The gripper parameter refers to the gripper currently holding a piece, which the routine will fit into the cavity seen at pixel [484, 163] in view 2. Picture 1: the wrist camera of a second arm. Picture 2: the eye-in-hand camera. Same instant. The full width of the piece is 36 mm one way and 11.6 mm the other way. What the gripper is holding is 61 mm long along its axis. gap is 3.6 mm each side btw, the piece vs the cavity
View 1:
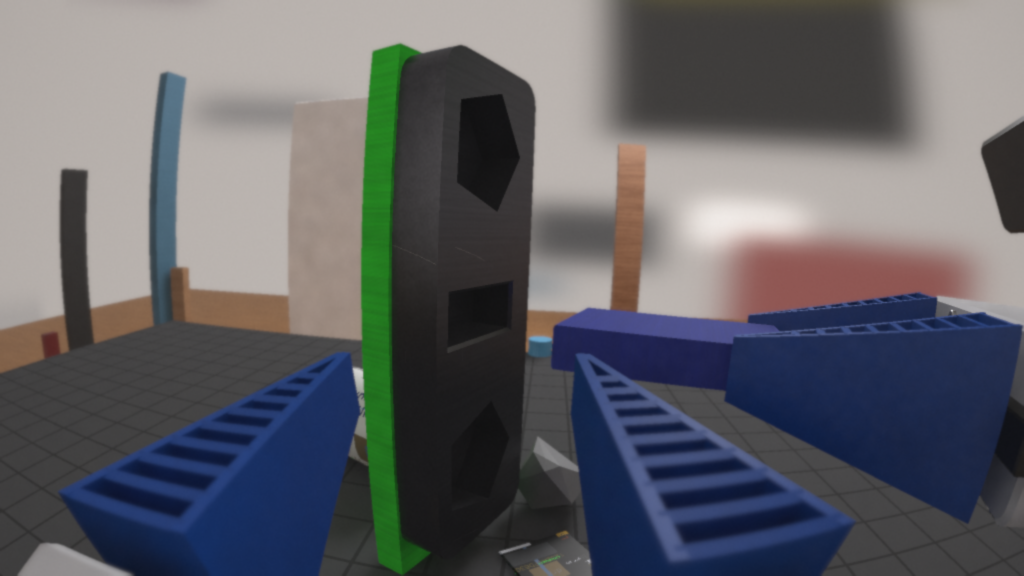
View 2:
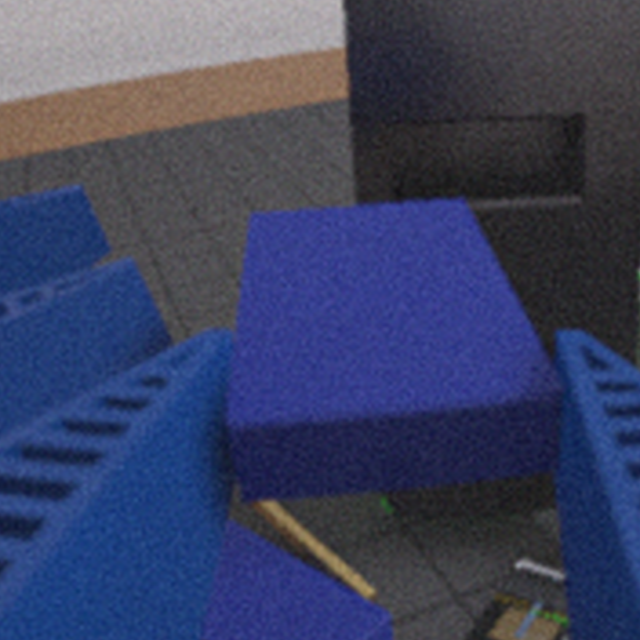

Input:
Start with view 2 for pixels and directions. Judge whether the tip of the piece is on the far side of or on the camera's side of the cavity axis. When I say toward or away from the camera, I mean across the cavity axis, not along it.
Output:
Camera's side

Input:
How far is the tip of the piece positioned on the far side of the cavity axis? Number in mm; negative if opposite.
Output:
-5

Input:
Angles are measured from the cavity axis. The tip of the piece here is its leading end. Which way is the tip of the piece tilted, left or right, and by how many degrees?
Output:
Left, 6.1 degrees

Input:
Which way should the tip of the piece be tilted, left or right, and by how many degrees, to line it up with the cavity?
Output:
Right, 6.1 degrees

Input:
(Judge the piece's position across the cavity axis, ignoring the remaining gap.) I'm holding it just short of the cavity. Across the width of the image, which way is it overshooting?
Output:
To the left.
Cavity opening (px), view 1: [483, 313]
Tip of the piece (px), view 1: [570, 334]
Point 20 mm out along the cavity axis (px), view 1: [530, 320]
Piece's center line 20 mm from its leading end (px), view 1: [638, 342]
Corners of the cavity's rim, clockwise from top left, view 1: [450, 295], [511, 283], [509, 327], [449, 348]
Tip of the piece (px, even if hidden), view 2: [358, 236]
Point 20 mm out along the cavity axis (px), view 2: [494, 194]
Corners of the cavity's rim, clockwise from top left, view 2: [385, 128], [580, 119], [578, 198], [390, 208]
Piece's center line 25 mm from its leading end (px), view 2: [371, 302]
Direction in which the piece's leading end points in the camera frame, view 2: [-0.20, -0.36, 0.91]
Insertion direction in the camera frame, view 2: [-0.10, -0.36, 0.93]
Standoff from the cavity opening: 45 mm
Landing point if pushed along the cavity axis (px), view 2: [367, 155]
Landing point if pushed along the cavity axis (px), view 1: [442, 314]
